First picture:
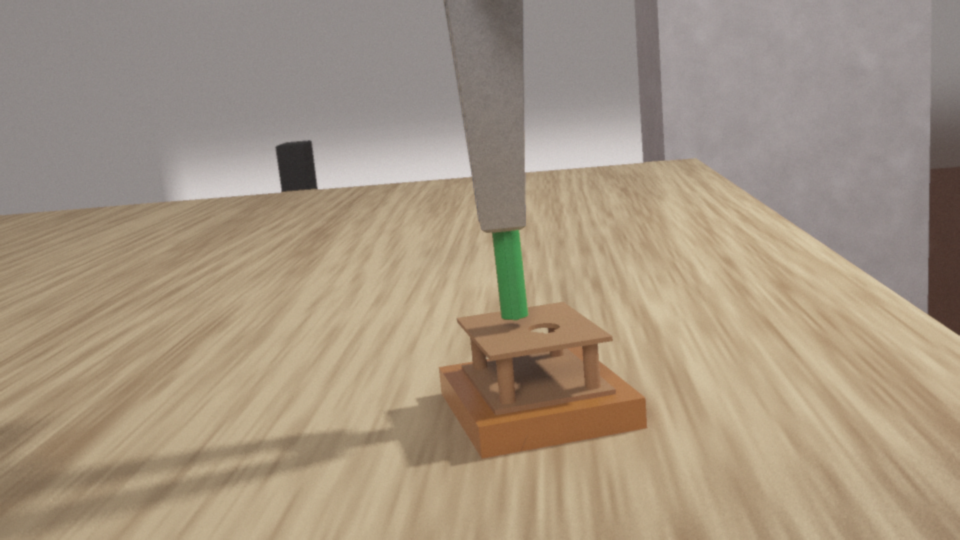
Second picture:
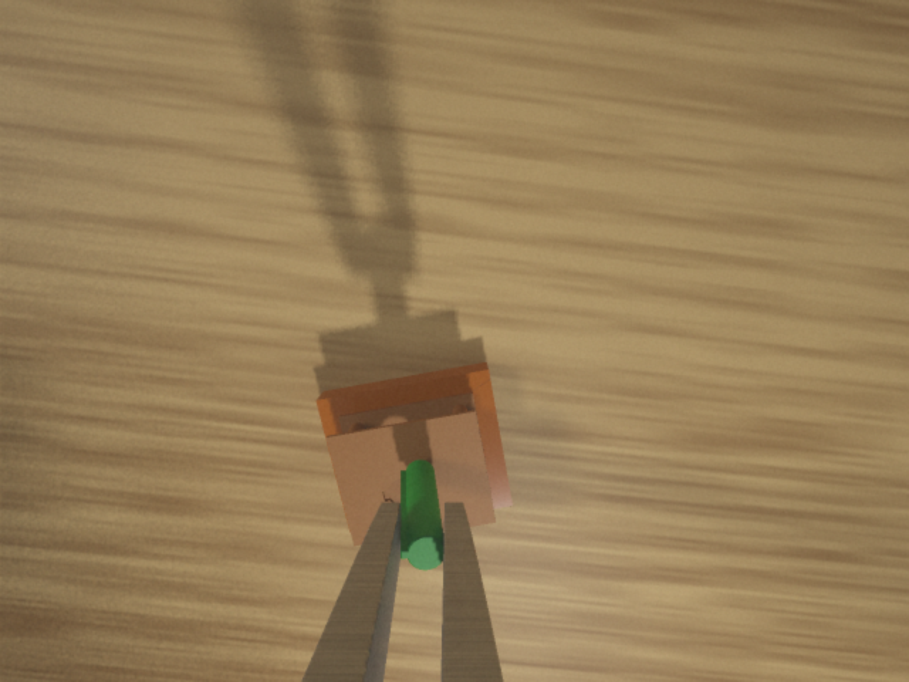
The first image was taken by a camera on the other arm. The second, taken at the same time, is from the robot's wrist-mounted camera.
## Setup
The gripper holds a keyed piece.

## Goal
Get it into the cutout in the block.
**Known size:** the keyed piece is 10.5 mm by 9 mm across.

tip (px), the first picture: [514, 317]
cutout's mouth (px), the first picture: [543, 327]
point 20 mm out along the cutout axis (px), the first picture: [539, 267]
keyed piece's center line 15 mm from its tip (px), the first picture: [510, 272]
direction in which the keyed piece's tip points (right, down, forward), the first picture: [0.11, 0.99, 0.12]
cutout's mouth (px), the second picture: [403, 493]
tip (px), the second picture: [419, 472]
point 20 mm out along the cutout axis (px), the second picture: [397, 531]
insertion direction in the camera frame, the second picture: [0.00, -0.21, 0.98]
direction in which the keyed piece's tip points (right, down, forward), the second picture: [-0.10, -0.19, 0.98]
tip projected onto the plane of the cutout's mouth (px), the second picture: [420, 468]
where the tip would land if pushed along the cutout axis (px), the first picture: [515, 325]
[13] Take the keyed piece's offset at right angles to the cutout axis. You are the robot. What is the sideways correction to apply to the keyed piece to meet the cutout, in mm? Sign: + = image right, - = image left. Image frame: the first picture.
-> +9.1 mm
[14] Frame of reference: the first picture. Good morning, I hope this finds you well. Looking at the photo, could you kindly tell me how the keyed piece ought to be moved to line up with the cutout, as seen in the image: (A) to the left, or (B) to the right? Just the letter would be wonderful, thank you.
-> B
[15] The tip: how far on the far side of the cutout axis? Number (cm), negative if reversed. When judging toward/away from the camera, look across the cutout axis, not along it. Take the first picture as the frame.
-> +0.47
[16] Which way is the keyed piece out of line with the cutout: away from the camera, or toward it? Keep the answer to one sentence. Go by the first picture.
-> It is out of line away from the camera.
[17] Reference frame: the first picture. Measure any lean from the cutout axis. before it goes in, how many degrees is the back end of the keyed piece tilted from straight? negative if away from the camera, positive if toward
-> -6°
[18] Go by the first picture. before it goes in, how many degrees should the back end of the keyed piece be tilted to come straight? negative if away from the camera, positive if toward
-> +6°
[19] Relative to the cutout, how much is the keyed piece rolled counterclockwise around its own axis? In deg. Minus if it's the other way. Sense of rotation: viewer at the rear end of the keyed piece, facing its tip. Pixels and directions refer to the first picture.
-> -11
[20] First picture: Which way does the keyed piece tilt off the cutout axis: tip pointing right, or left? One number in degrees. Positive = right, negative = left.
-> +1
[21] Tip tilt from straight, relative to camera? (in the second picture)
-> 2° away from the camera.
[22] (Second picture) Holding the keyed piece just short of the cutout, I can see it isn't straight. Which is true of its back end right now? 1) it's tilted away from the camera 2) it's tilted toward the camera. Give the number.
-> 2
